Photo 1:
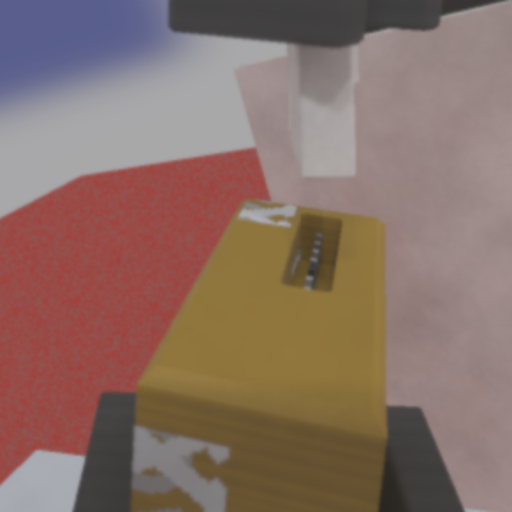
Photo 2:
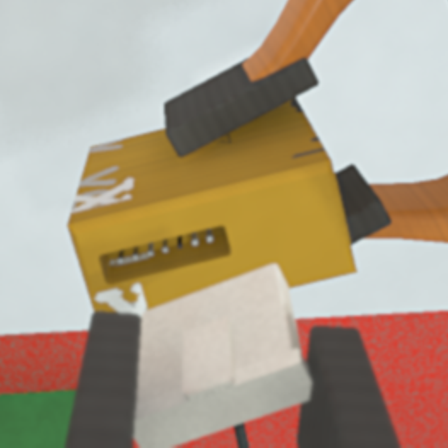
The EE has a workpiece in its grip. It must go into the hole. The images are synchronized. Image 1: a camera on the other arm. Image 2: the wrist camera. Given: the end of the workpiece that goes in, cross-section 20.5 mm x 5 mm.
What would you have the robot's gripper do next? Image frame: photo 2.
Swing the workpiece's rear end 8° to the near side, pivoting on its leading end. Twist it 10° clockwise, as seen from its rear end. Shift the workpiece 7.1 mm left and 1.3 mm to the far side. Then guide it straight in.
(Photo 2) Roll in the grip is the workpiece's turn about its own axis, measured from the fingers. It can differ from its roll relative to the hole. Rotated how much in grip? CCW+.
+29°
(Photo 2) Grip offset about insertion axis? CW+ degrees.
-29°
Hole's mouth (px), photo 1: [314, 247]
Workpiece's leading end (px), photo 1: [318, 154]
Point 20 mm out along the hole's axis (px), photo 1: [330, 85]
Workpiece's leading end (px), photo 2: [214, 300]
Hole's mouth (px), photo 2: [165, 255]
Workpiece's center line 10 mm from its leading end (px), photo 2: [218, 359]
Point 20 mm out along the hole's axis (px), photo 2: [163, 341]
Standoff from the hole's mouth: 13.8 mm
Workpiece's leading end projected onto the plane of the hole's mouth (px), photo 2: [209, 245]
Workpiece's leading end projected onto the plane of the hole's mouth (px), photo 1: [307, 274]
